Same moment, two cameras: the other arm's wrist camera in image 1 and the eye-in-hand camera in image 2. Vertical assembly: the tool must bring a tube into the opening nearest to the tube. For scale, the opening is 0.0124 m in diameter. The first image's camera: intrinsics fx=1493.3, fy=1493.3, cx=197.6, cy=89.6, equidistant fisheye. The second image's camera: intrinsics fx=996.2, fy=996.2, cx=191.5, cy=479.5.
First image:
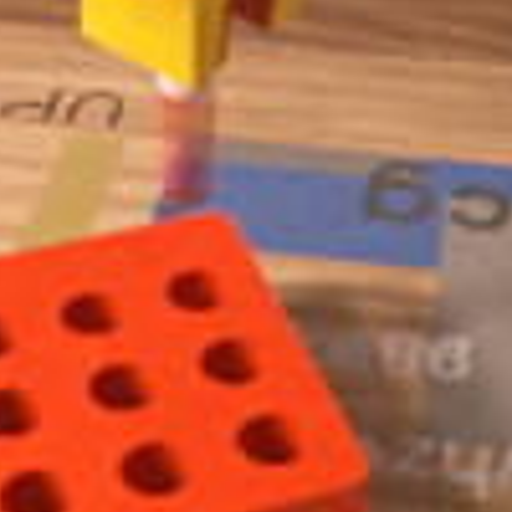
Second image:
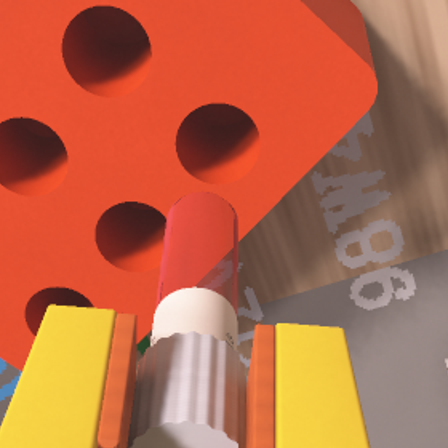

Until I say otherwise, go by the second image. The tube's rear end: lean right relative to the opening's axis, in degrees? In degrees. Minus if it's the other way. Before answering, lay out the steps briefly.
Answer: Tip at [202, 221]
30 mm back along its center line: [192, 362]
If it were straight, that would be at [191, 362]
The difference has a component of 1.4 px right
At about 9.42 px/mm, that's 1.4 / 9.42 = 0.1 mm
Its rear end leans asin(0.1 / 30) = 0° that way
Final answer: 0

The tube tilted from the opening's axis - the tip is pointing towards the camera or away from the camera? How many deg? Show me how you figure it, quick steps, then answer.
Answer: If it were straight, the tube would be seen about 29° from end-on
It's seen about 29° from end-on
Its rear end leans 29 - 29 = 0°
Final answer: 0 deg

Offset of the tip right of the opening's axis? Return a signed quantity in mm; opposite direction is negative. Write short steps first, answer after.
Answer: Tip at [202, 221], opening at [217, 144]
Gap along the axis ≈ 23.2 mm
Pushed straight in, it lands at [208, 141]
Its miss has a component of 9.2 px left
Scale that way ≈ 6.89 px/mm
Offset = 9.2 / 6.89 = 1.3 mm
Final answer: -1.3

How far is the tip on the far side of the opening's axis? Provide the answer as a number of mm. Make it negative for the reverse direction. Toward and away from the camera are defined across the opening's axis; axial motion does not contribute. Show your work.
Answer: The second image: tip at [202, 221], opening at [217, 144]
The first image: tip at [189, 192], opening at [198, 290]
Let g be the gap along the axis, d the offset away from the second image's camera, and s the offset to the right in the second image
s ≈ -1.3 mm
In the second image it looks 9.4 mm out along the axis: 0.42 g + 0.91 d + 0.01 s = 9.4
In the first image it looks 17.1 mm out along the axis: 0.76 g - 0.39 d + 0.52 s = 17.1
Solving: g = 23.2 mm, d = -0.4 mm
Final answer: -0.4
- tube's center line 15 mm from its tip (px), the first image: [187, 120]
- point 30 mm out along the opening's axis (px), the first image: [195, 157]
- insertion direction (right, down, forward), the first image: [0.02, 0.84, 0.54]
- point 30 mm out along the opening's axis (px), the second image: [210, 252]
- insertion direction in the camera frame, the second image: [0.05, -0.69, 0.73]
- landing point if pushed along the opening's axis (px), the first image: [193, 293]
